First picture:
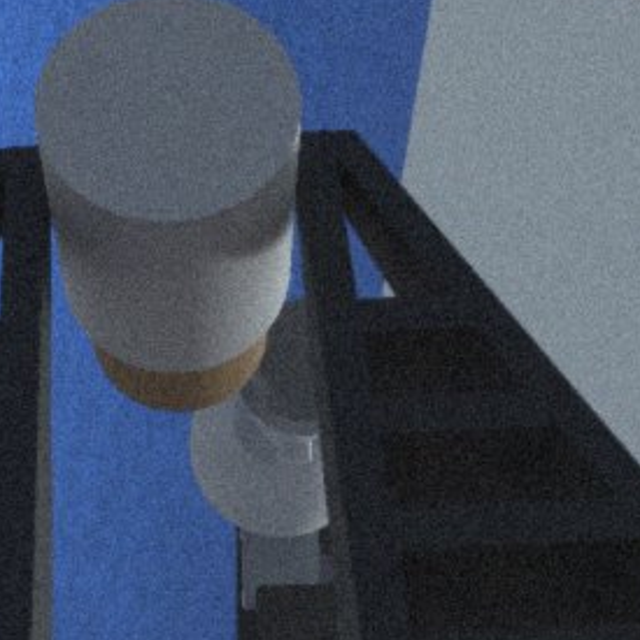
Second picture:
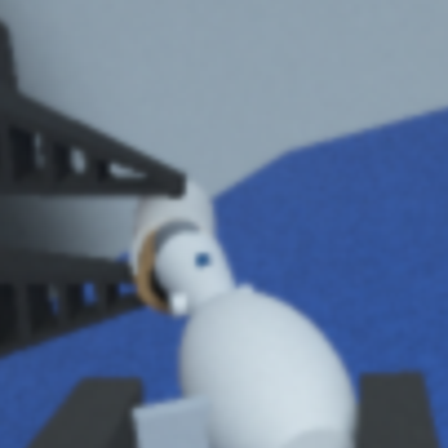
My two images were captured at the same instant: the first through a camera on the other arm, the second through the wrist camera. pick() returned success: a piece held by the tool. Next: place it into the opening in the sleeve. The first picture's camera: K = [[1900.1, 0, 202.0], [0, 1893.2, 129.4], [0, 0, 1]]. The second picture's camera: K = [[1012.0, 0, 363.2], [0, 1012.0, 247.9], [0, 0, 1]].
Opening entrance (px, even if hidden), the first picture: (179, 329)
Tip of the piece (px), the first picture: (307, 348)
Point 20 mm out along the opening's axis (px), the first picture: (184, 416)
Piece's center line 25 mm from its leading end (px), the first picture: (293, 396)
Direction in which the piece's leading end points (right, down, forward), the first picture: [0.00, -0.30, -0.95]
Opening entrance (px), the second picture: (174, 280)
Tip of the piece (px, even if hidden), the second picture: (177, 242)
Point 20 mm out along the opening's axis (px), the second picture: (173, 325)
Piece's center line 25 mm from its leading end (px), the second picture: (208, 295)
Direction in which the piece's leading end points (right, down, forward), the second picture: [-0.36, -0.35, 0.86]
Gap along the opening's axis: 7.9 mm
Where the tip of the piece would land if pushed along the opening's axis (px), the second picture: (177, 227)
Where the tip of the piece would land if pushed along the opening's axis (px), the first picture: (311, 311)

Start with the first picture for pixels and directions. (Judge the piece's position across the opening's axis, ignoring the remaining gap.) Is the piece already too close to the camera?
No

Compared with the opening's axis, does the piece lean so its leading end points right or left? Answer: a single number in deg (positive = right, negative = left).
1

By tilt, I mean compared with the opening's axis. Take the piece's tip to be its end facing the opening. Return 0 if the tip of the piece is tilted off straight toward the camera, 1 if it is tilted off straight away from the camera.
0

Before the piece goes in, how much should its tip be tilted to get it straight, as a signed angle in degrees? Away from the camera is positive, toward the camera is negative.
+12°
